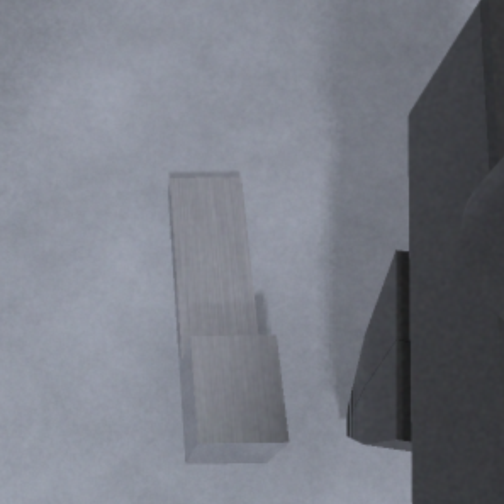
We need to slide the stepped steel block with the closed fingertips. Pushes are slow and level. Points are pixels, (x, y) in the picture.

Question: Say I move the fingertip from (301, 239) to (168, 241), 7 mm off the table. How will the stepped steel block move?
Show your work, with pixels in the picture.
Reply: In the picture, it goes mostly left.
The center of mass is at (222, 350). Projected to the push's height, it's at (220, 356).
The push's line passes above the center of mass.
Pushing left, above the center of mass, turns it counterclockwise.
Answer: It slides, and turns counterclockwise by about 30° (seen from above).
